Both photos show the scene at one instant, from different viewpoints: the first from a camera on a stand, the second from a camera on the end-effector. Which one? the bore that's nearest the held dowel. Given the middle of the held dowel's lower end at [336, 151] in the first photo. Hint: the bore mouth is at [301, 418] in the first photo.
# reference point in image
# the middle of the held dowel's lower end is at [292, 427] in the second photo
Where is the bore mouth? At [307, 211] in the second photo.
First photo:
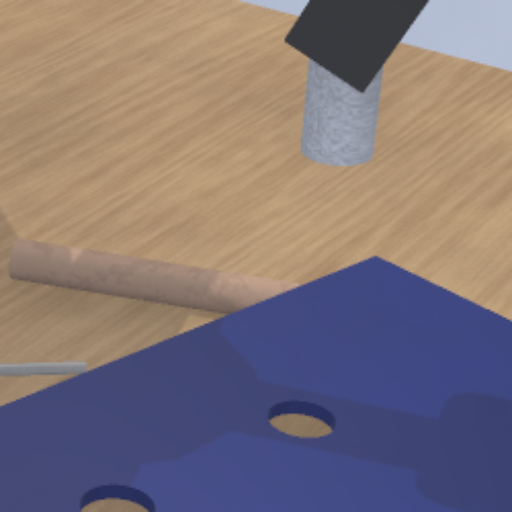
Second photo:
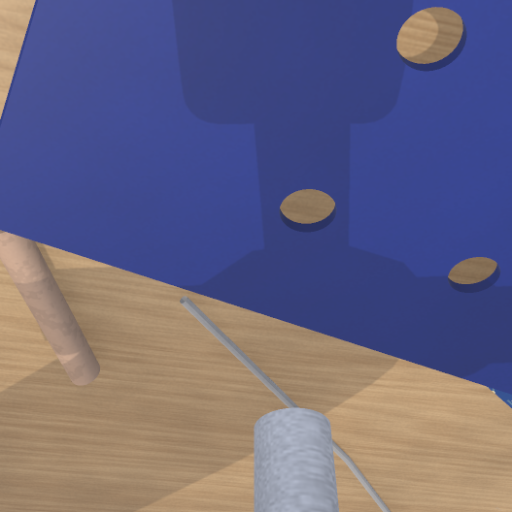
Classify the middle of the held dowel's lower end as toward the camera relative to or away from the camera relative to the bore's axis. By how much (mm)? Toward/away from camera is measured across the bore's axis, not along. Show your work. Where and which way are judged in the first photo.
The first photo: leading end at [336, 151], bore at [301, 418]
The second photo: leading end at [292, 427], bore at [307, 211]
Let g be the gap along the axis, d the offset away from the first photo's camera, and s the offset to the right in the first photo
s ≈ -0.9 mm
In the first photo it looks 38.0 mm out along the axis: 0.86 g + 0.52 d = 38.0
In the second photo it looks -4.3 mm across the axis (right is positive): -1.0 d - 0.08 s = -4.3
Solving: g = 41.5 mm, d = 4.4 mm
So: Away, 4.4 mm

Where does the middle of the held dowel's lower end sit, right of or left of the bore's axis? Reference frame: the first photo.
Left

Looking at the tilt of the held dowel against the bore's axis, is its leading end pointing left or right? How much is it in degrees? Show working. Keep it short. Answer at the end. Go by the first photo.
Leading end at [336, 151]
10 mm back along its center line: [343, 84]
If it were straight, that would be at [346, 84]
The difference has a component of 3.2 px left
At about 7.29 px/mm, that's 3.2 / 7.29 = 0.4 mm
Its rear end leans asin(0.4 / 10) = 2° that way, so its leading end points right
So: Right, 2 degrees

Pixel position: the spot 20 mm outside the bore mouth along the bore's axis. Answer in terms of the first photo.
[319, 302]

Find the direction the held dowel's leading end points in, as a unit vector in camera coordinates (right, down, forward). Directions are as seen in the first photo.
[-0.03, 0.86, 0.50]

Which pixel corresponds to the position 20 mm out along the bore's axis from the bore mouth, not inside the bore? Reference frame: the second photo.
[314, 294]

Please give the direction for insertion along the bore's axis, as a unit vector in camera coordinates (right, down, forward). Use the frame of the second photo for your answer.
[-0.02, -0.62, 0.78]

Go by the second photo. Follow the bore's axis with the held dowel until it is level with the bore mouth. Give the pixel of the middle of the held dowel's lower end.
[285, 217]

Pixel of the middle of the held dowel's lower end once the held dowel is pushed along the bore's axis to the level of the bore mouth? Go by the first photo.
[298, 403]

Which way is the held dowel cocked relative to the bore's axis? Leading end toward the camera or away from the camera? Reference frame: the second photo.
Toward
